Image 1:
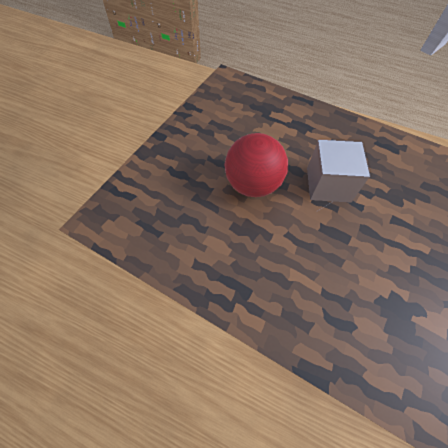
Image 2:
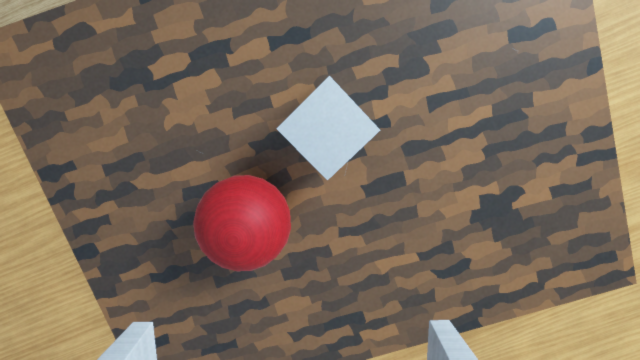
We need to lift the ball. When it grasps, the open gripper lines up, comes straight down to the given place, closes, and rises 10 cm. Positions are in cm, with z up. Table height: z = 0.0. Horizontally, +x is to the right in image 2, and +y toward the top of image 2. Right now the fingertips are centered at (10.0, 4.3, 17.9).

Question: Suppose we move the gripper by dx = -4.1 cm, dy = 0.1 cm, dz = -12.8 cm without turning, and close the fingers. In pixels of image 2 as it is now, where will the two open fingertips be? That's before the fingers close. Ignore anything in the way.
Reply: (175, 210) and (301, 209)

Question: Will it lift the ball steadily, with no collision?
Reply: No

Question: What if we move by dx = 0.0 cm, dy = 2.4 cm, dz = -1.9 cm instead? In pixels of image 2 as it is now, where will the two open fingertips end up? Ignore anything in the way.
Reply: (173, 240) and (415, 239)

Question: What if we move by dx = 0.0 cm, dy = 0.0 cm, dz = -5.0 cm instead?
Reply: (206, 267) and (393, 265)
